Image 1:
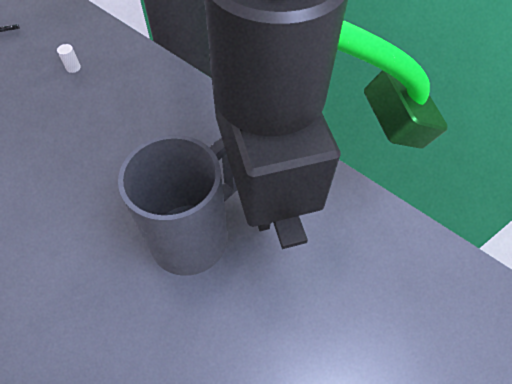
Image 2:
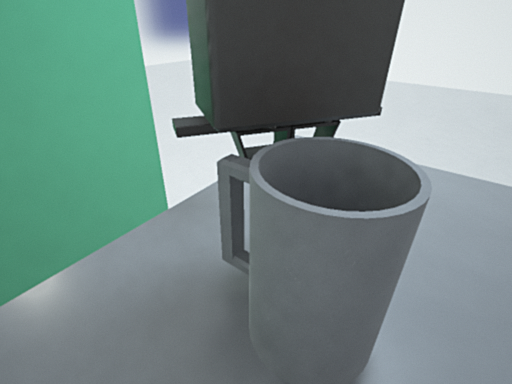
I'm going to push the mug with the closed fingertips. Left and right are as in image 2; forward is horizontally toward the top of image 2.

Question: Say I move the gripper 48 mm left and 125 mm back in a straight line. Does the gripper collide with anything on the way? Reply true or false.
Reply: true
